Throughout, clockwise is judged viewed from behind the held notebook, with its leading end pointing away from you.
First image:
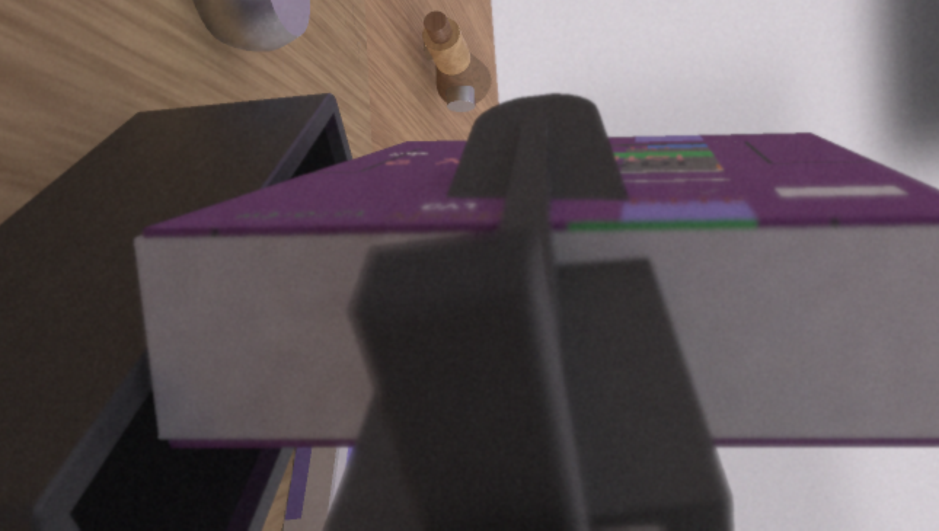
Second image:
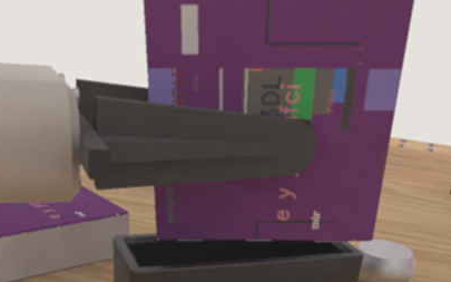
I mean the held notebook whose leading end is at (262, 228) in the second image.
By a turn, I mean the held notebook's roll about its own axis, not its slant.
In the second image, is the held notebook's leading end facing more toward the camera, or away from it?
away
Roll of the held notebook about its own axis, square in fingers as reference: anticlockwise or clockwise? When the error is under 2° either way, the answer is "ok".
clockwise
